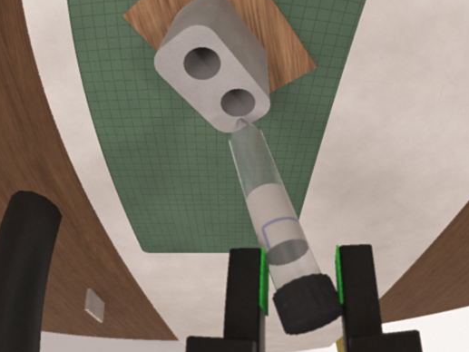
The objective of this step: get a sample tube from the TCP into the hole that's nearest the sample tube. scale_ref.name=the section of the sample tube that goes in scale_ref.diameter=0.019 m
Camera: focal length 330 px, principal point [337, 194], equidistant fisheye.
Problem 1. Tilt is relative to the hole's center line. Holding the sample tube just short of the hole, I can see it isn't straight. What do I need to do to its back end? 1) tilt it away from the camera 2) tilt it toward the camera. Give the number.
1

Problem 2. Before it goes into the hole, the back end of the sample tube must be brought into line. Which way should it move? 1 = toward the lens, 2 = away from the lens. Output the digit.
2

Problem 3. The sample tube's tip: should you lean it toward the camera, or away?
toward

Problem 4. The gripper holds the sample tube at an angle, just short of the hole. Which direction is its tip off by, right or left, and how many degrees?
Left, 12 degrees

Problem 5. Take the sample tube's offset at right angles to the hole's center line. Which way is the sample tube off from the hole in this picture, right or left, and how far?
Right, 2 mm

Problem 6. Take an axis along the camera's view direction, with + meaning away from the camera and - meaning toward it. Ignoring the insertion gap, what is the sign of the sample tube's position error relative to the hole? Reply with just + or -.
+

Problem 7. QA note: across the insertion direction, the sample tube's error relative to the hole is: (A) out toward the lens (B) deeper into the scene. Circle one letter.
B
